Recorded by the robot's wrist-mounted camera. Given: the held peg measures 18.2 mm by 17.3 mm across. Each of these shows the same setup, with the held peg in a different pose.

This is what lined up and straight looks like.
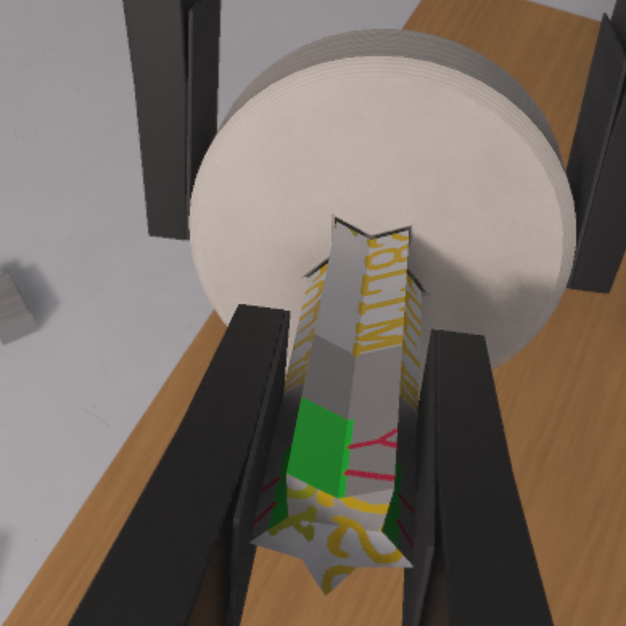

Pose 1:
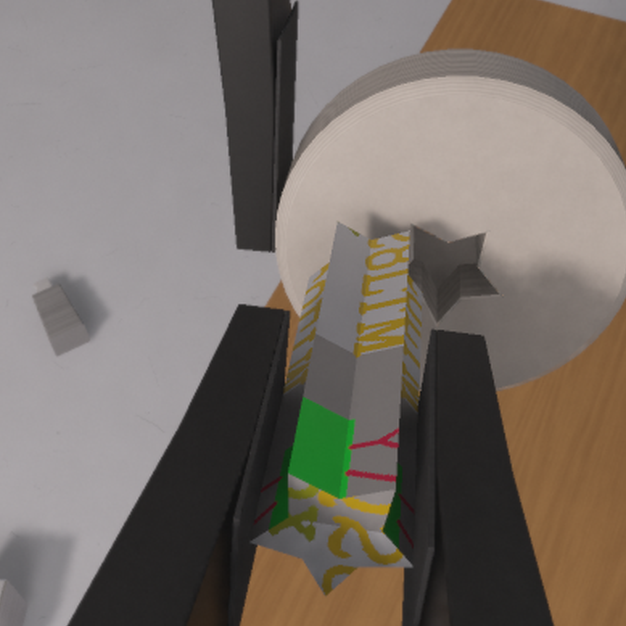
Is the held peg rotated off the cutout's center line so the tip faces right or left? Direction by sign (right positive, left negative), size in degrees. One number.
0
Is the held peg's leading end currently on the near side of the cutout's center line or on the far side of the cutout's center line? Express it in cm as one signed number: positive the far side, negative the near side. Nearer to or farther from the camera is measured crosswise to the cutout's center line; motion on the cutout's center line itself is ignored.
-0.61
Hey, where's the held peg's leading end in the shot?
[367, 269]

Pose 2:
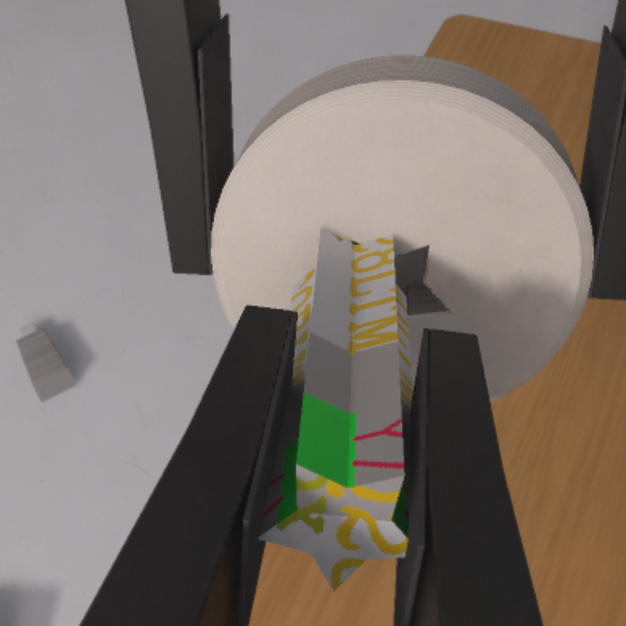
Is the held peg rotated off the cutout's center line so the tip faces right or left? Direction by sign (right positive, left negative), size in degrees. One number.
-3
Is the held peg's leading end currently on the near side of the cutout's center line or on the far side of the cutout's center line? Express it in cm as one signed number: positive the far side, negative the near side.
-0.24
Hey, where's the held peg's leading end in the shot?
[351, 274]

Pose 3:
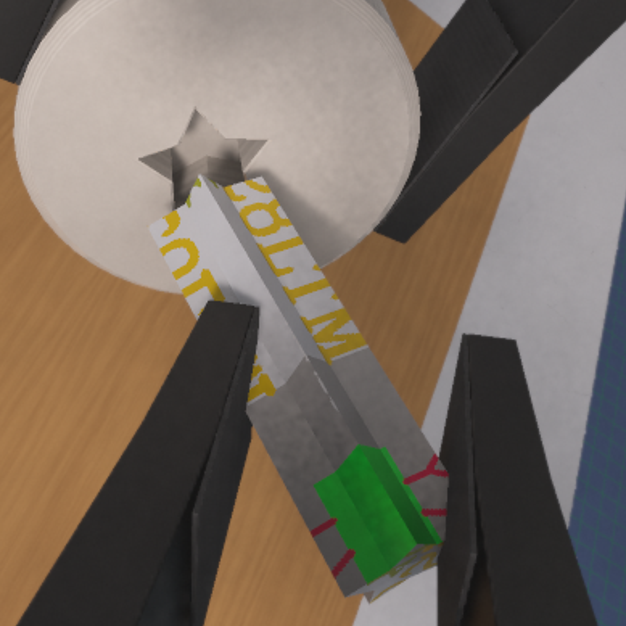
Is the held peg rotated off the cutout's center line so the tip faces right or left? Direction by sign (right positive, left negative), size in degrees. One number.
-19
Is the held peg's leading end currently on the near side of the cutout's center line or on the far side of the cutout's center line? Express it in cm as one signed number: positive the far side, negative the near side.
0.24
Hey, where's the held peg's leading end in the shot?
[207, 212]

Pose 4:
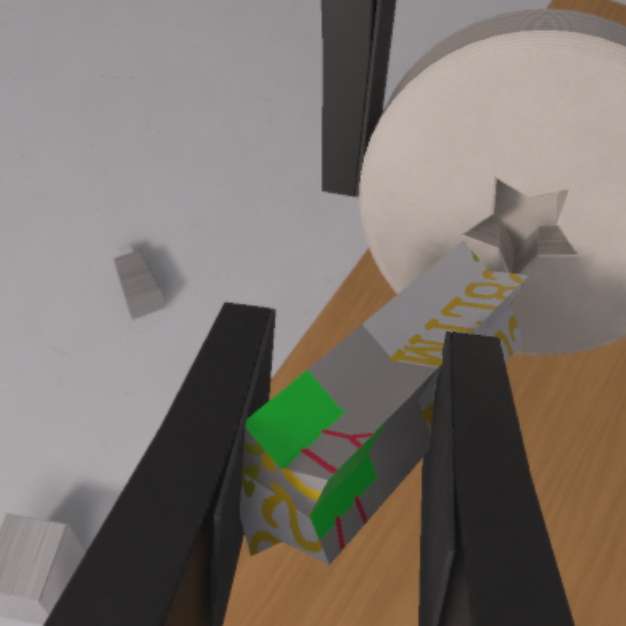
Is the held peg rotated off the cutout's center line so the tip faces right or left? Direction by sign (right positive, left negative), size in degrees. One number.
19
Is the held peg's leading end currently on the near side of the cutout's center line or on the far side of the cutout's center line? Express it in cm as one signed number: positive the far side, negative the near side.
0.19
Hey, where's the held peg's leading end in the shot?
[478, 298]

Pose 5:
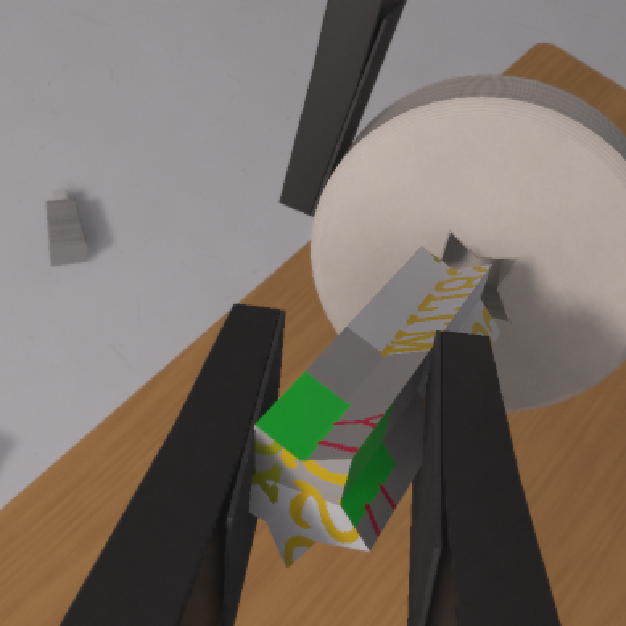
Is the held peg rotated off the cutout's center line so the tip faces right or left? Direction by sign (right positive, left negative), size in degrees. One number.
10
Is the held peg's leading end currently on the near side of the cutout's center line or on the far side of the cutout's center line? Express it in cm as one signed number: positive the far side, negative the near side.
-0.57
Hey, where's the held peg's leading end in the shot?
[447, 299]

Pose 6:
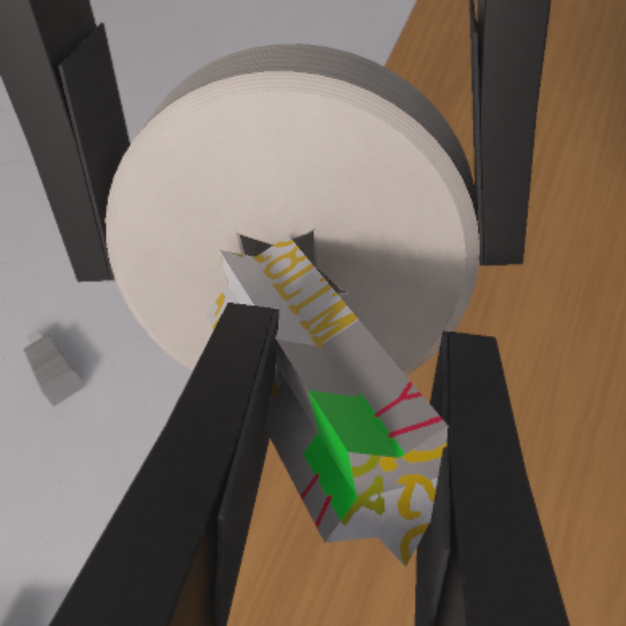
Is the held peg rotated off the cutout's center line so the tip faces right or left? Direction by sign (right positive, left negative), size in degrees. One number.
-22
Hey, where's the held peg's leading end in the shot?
[259, 287]

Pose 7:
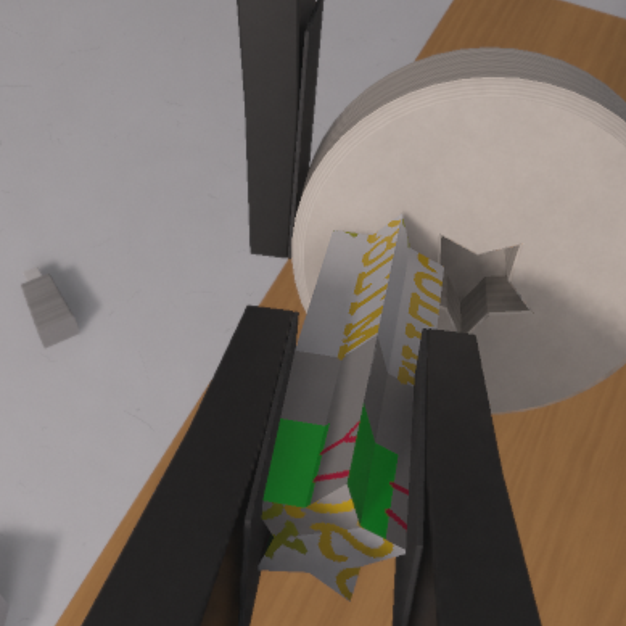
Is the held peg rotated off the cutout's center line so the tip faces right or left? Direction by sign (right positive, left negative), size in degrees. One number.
4
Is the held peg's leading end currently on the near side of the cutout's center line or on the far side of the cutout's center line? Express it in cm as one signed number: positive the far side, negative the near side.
-0.45
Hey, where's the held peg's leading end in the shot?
[382, 263]
